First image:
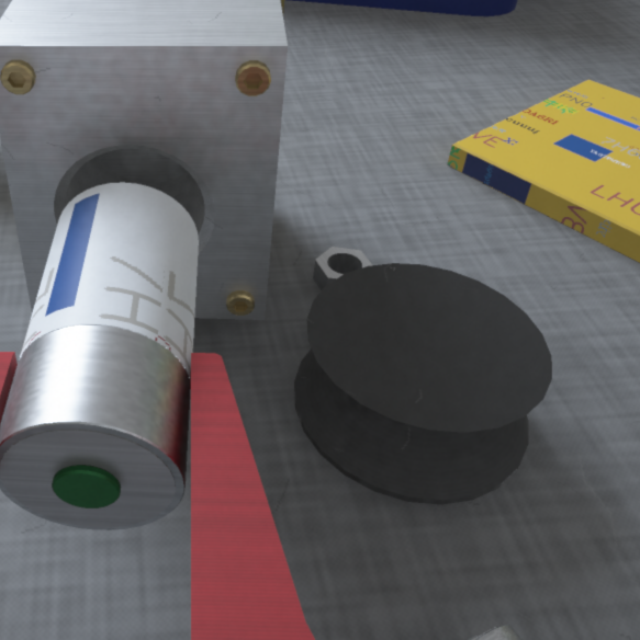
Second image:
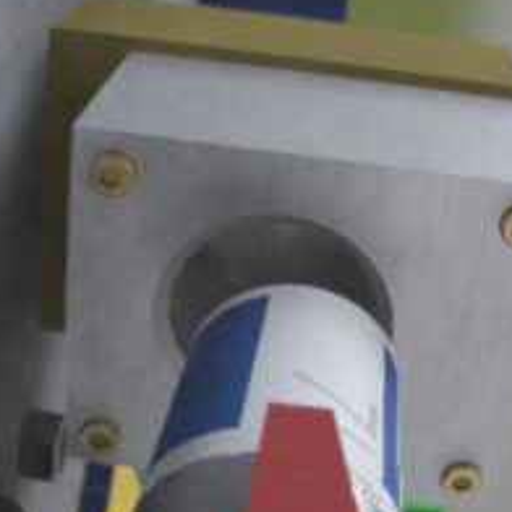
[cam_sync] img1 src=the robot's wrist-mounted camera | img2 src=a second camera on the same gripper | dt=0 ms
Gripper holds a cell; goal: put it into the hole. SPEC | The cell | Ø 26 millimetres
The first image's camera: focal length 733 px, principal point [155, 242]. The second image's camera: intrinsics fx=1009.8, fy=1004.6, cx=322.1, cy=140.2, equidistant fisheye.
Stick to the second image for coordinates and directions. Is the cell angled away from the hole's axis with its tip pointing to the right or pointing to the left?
Right

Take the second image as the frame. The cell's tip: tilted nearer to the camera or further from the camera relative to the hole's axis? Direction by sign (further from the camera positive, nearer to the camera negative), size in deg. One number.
0
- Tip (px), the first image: [127, 238]
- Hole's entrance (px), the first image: [133, 215]
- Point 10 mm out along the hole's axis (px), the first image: [128, 246]
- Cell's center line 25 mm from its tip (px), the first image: [110, 340]
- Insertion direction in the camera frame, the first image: [0.07, -0.61, 0.79]
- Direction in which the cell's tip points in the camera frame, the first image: [0.08, -0.65, 0.76]
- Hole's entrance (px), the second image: [271, 324]
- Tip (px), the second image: [292, 377]
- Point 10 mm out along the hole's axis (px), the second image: [267, 364]
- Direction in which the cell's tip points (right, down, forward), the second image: [0.06, -0.32, 0.95]
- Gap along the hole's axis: 12 mm
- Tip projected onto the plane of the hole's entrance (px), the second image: [296, 329]
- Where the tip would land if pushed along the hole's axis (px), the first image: [134, 201]

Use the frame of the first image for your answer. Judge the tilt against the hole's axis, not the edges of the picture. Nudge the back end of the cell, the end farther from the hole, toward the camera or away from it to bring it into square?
Toward the camera

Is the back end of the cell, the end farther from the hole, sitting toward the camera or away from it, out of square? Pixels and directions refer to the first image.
Away from it
